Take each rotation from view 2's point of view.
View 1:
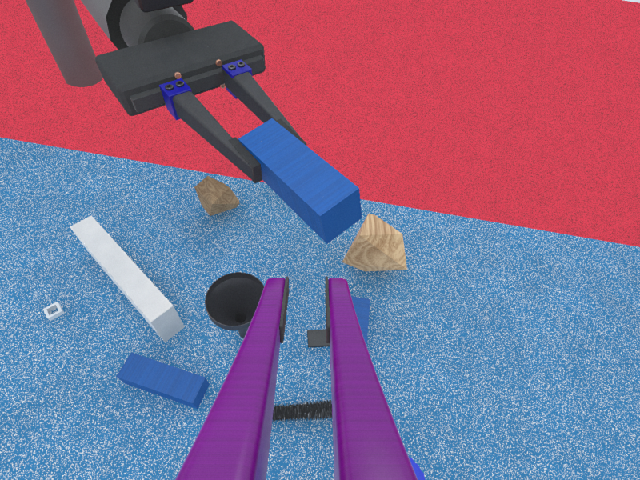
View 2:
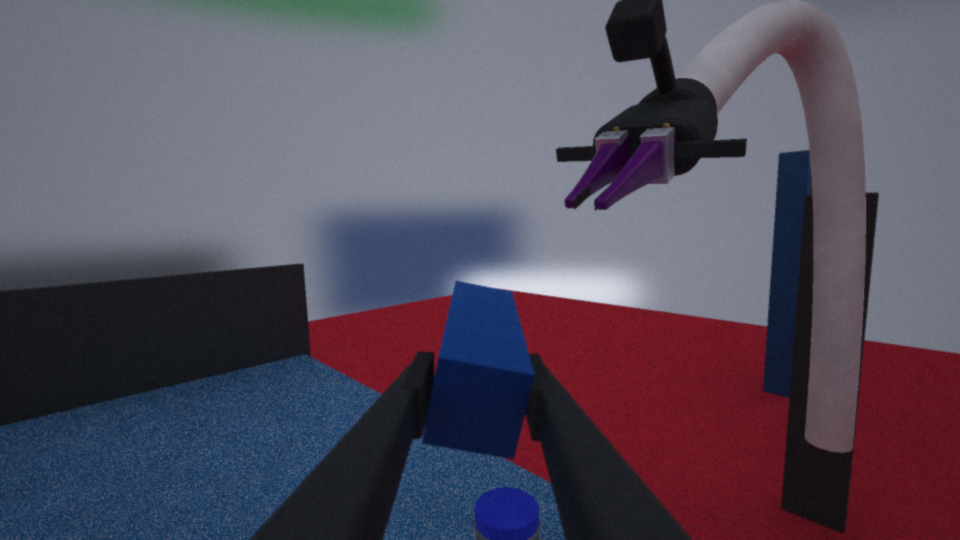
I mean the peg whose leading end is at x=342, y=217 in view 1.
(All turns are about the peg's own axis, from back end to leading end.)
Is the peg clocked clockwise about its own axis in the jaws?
yes

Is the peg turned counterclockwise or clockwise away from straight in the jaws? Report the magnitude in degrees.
clockwise, 10°
